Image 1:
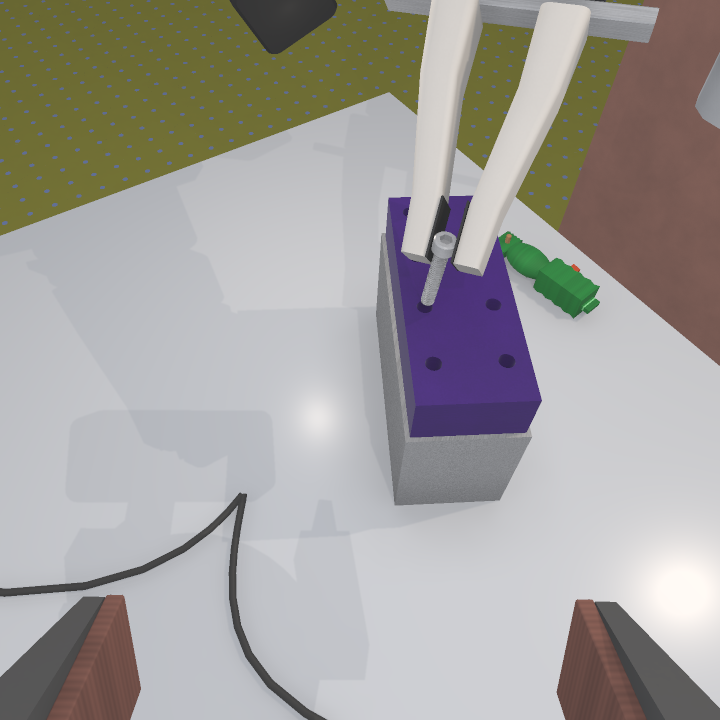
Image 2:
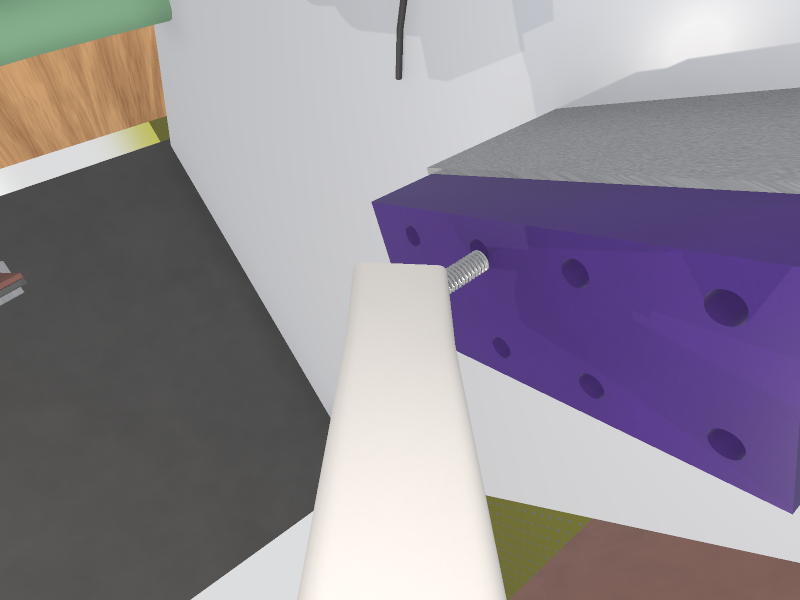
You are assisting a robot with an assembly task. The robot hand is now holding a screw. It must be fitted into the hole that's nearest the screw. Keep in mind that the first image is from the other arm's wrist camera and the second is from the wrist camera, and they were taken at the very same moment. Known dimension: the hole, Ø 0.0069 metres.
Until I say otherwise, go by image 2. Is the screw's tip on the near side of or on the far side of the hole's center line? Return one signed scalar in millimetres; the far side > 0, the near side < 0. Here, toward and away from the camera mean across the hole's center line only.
-1.3
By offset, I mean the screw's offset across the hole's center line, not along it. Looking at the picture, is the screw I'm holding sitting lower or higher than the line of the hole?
lower
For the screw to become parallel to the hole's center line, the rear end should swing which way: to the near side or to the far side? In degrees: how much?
5° to the near side
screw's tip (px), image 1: (427, 300)
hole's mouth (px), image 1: (424, 306)
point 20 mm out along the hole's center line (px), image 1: (430, 274)
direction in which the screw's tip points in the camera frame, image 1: [-0.10, 0.53, 0.84]
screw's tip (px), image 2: (481, 259)
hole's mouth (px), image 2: (479, 251)
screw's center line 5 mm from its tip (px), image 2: (466, 269)
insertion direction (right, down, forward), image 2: [0.79, -0.46, 0.41]
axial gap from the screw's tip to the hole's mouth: 1.5 mm
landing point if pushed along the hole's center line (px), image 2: (485, 257)
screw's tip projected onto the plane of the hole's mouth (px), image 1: (427, 302)
